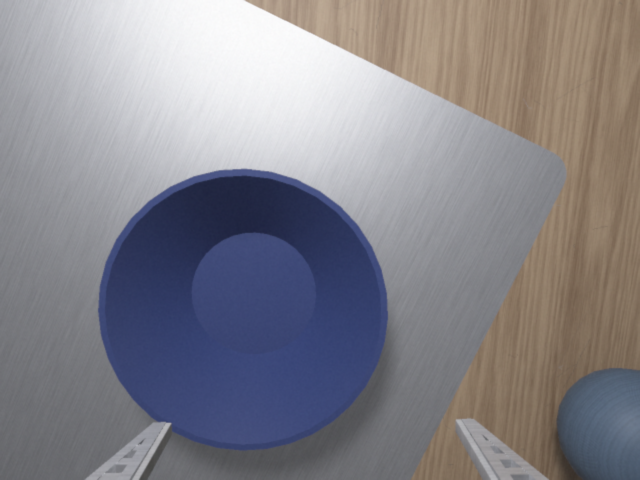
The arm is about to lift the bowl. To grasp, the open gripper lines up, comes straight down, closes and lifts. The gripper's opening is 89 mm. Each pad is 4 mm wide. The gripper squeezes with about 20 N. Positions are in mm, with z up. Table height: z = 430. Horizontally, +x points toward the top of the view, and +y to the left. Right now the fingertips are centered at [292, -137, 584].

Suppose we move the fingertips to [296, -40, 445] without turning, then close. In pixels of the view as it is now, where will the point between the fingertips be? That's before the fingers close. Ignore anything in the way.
[147, 304]

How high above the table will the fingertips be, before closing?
15 mm

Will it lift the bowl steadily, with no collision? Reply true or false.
false

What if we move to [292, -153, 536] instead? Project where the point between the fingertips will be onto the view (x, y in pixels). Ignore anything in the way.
[353, 368]

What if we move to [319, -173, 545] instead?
[407, 309]

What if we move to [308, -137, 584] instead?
[314, 378]

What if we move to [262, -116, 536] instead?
[264, 439]

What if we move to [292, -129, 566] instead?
[291, 401]
